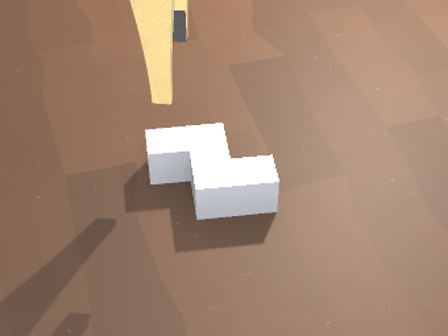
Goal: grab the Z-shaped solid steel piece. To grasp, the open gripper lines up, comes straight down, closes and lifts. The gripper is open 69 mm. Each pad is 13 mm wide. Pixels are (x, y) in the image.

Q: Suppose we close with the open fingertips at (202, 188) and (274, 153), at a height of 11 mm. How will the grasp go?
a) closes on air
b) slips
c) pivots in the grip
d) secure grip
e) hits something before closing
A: e
